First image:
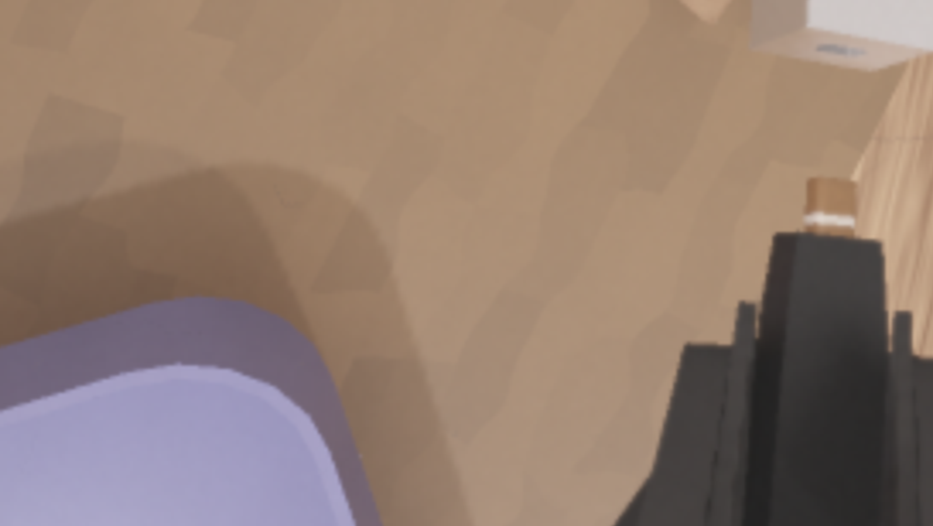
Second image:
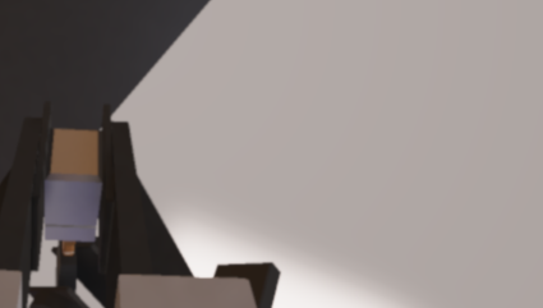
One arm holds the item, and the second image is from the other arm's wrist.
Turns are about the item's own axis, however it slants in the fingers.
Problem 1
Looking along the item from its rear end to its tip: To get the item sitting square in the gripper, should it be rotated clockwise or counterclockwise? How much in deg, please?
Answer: counterclockwise, 32°
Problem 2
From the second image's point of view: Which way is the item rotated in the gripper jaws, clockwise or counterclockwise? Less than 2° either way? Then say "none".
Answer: counterclockwise
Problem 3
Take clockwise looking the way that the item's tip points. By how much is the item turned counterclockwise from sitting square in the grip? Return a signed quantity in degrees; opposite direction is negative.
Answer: -32
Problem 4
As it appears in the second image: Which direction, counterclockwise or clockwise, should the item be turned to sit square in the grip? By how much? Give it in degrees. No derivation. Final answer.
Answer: clockwise, 32°
